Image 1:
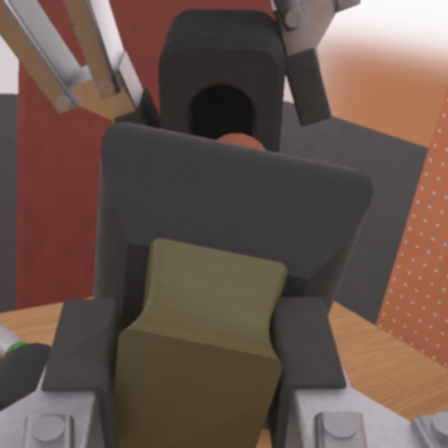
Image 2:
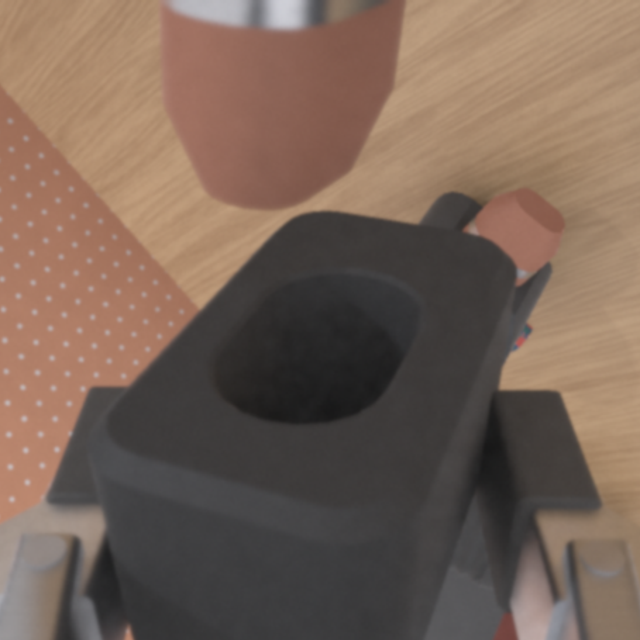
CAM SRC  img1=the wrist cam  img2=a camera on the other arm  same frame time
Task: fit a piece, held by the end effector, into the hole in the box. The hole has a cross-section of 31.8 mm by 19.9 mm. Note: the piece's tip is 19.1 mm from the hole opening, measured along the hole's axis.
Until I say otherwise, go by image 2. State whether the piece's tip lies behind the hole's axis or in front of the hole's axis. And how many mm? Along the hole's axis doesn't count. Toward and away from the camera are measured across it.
behind, 1.8 mm

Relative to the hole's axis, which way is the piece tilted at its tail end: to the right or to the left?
right

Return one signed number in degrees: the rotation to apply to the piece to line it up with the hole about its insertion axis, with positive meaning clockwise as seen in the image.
-9

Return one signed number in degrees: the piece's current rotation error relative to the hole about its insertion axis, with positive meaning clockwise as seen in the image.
9

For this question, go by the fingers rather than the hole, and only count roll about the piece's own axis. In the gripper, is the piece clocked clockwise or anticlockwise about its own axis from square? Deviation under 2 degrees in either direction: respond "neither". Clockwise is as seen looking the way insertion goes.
clockwise

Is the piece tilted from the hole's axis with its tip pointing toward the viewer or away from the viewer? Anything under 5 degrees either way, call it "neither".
neither

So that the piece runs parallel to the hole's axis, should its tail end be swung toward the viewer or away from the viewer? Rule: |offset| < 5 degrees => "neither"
neither
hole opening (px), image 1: (220, 139)
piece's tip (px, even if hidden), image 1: (236, 168)
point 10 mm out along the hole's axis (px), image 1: (220, 153)
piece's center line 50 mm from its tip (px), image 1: (214, 277)
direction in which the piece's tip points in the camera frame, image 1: [0.12, -0.63, 0.76]
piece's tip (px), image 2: (280, 172)
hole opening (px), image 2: (322, 335)
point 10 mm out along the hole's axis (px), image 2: (322, 258)
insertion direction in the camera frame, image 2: [0.00, 0.79, 0.62]
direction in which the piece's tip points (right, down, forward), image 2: [-0.09, 0.78, 0.62]
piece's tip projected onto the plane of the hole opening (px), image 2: (285, 328)
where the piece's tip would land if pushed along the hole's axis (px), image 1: (236, 139)

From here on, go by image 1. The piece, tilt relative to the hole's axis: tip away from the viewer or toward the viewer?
toward

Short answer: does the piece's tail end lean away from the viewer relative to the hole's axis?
yes
